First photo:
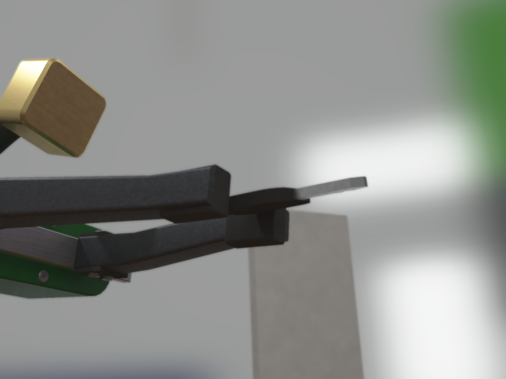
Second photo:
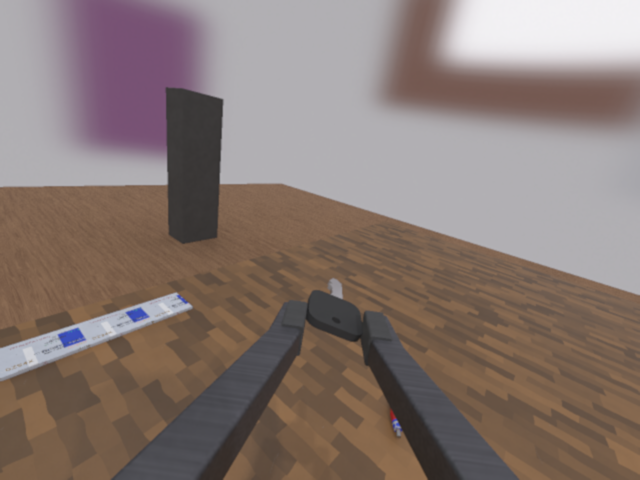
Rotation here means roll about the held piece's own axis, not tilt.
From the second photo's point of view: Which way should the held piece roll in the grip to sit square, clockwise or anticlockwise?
Anticlockwise
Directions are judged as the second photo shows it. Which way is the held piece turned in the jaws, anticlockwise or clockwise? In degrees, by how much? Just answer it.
Clockwise, 15.8°
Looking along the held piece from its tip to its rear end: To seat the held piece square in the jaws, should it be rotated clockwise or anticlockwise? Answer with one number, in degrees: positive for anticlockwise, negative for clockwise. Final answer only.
-15.8
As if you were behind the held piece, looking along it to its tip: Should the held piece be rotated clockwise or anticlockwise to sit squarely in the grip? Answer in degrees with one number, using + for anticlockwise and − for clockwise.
15.8
